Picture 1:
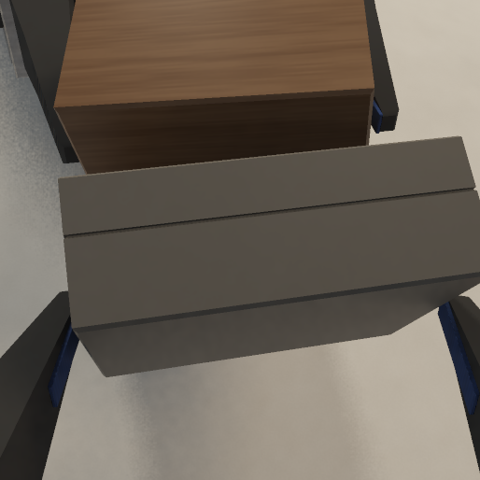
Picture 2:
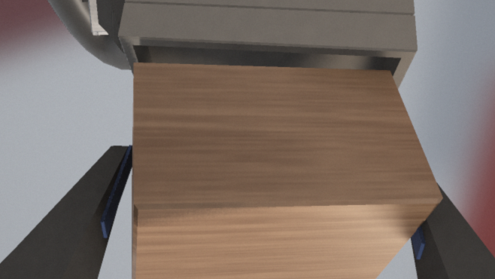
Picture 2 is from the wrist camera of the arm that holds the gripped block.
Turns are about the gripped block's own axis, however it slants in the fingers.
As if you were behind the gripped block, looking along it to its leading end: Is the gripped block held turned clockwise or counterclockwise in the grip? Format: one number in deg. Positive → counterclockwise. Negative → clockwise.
-10
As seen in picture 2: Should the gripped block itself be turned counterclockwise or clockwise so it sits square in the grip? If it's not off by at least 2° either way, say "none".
Counterclockwise
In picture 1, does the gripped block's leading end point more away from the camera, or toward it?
Toward
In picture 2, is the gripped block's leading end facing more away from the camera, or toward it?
Away
